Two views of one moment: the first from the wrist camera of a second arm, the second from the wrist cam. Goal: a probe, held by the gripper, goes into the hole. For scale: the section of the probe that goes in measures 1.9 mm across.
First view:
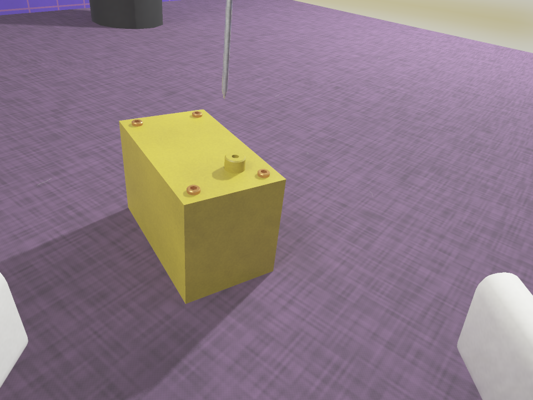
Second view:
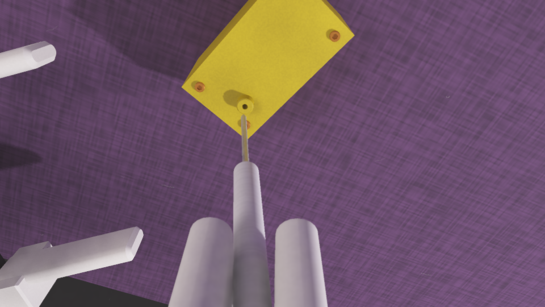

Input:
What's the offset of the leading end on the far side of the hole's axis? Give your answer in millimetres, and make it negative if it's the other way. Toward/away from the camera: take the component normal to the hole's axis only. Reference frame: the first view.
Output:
+2.4
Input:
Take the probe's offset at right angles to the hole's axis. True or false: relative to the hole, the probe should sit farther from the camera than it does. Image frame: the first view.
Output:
False
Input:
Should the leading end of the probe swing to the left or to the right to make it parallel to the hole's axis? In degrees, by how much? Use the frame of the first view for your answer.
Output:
Right, 0.5°
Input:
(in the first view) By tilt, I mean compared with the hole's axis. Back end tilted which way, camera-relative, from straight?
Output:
Away from the camera.
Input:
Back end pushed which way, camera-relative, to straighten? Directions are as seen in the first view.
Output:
Toward the camera.
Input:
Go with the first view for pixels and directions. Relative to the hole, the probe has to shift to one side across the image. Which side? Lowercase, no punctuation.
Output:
right
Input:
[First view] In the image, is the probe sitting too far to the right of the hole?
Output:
No
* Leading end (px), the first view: (224, 98)
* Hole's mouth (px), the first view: (235, 156)
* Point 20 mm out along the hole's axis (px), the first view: (238, 98)
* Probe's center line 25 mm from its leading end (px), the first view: (228, 12)
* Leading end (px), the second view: (243, 114)
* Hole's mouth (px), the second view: (244, 106)
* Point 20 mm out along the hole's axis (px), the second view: (241, 128)
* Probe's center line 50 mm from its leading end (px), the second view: (247, 190)
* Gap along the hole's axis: 18.8 mm
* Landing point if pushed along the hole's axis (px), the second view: (246, 95)
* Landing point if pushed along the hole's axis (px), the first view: (222, 152)
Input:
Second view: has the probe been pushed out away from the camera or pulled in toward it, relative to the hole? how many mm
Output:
pulled in toward the camera, 5.1 mm
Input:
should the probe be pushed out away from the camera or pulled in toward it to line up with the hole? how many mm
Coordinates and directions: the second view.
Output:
pushed out away from the camera, 5.1 mm
